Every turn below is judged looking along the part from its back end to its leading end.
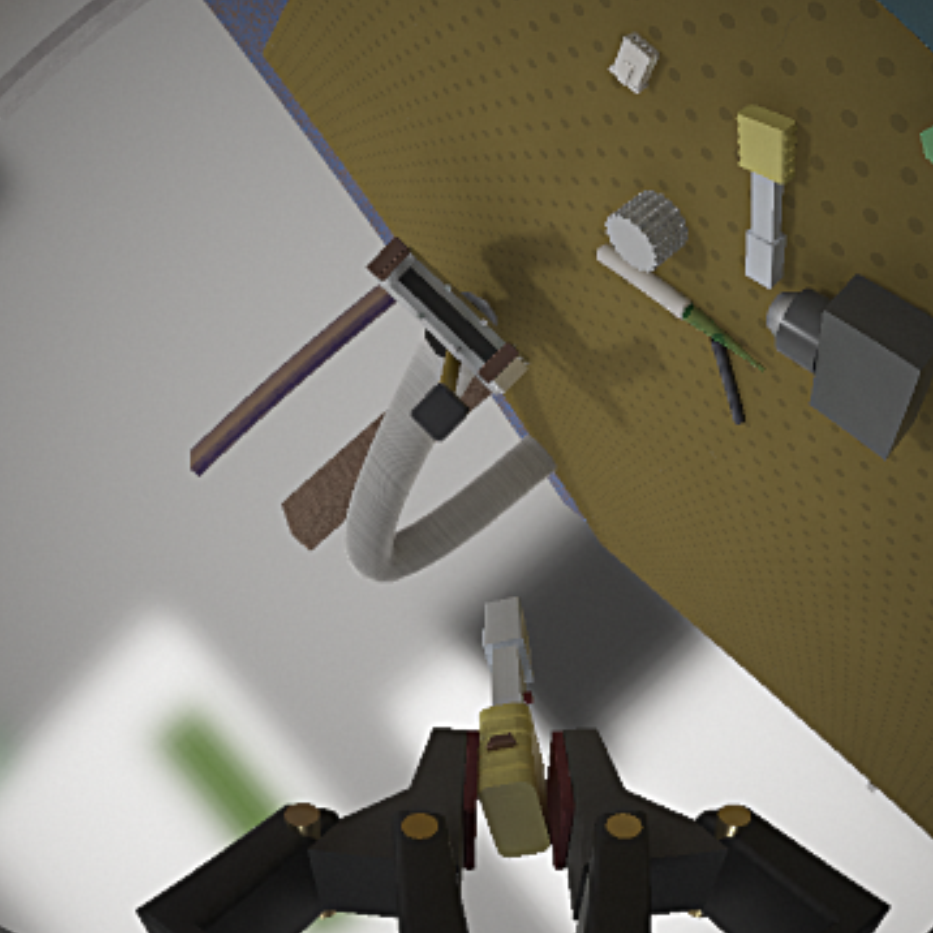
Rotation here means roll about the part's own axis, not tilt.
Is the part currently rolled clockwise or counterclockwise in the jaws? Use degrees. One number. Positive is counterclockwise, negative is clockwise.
15
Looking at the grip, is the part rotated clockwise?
No
